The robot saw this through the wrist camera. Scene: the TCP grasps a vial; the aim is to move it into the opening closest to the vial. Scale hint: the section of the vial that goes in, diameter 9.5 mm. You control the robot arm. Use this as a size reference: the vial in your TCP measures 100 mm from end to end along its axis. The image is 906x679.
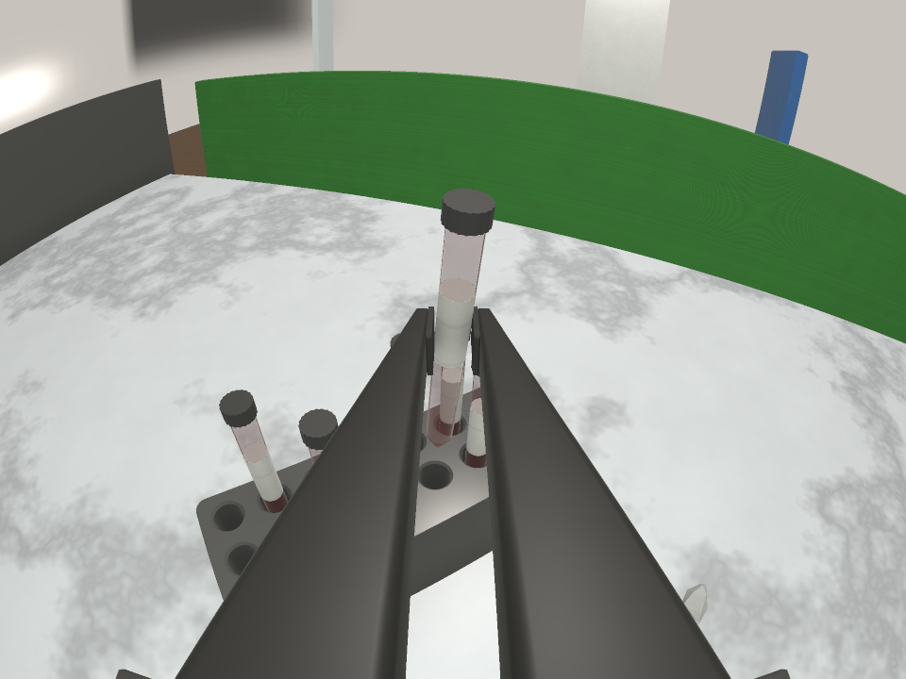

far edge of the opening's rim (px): (435, 462)

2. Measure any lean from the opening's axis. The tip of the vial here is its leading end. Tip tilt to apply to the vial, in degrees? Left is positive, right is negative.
-3°

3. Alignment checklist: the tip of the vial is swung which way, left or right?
left
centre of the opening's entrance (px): (434, 474)

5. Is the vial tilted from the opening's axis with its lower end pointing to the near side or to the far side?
far side

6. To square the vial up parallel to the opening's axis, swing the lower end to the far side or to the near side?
near side
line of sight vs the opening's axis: 36°
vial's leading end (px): (437, 445)
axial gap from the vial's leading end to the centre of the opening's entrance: 23 mm

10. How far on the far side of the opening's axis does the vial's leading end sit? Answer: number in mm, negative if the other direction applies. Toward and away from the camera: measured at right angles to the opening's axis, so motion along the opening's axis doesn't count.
-3

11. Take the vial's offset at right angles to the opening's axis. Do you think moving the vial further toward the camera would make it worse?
Yes
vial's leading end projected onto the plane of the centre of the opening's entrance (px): (436, 480)

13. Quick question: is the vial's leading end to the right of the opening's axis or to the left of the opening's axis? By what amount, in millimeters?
right, 1 mm
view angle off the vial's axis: 32°
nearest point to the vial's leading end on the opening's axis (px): (435, 439)
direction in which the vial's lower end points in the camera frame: [-0.09, 0.70, 0.71]
